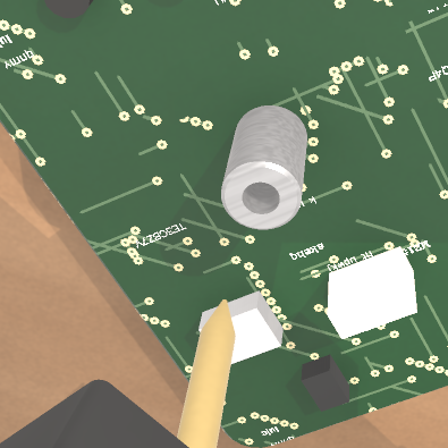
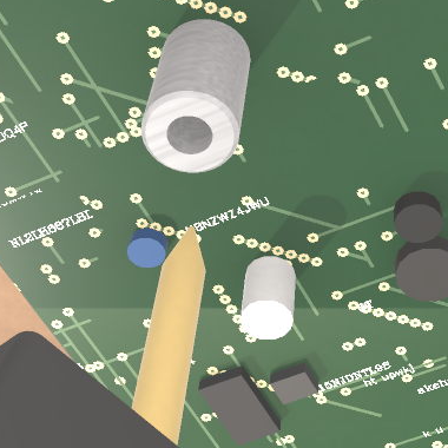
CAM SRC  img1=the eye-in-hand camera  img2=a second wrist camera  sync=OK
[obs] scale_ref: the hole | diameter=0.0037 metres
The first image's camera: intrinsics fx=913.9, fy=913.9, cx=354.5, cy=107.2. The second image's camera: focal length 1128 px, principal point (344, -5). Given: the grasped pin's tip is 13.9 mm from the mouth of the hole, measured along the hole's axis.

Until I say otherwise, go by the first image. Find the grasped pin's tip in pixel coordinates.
(224, 301)
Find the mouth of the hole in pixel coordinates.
(260, 198)
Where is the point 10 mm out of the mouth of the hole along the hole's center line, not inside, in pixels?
(250, 259)
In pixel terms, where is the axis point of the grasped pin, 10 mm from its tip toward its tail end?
(208, 385)
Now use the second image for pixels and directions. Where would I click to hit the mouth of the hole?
(189, 135)
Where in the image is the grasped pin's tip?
(191, 228)
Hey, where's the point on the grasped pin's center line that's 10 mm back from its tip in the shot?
(172, 331)
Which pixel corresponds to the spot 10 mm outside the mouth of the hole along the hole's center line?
(173, 212)
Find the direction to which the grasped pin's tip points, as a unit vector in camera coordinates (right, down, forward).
[0.00, -0.45, 0.89]
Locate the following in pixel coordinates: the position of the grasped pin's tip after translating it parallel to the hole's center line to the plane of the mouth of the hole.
(212, 118)
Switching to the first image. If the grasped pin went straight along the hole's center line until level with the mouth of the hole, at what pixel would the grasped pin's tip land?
(242, 211)
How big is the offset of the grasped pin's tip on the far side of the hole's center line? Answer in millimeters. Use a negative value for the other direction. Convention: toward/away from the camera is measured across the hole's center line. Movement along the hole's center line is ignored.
2.0
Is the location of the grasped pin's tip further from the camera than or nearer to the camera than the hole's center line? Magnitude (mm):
2.0 mm further
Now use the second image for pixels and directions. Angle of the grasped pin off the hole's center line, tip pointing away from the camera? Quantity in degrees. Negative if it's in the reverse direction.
0
